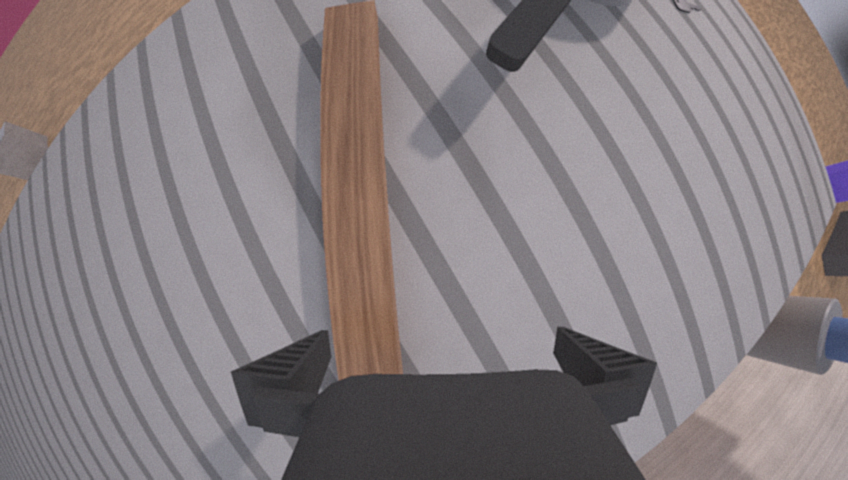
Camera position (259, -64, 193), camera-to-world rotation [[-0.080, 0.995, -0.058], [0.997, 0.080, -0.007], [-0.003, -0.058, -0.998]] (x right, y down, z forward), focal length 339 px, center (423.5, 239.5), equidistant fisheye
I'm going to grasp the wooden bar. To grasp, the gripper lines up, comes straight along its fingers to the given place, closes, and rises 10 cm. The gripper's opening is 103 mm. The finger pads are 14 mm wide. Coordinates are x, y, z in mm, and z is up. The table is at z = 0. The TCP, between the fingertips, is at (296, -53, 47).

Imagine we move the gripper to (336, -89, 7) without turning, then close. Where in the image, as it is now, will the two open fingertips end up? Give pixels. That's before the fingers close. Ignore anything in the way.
(288, 382) and (461, 388)

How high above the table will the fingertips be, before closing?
7 mm

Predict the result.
It's held firmly, and lifts cleanly.
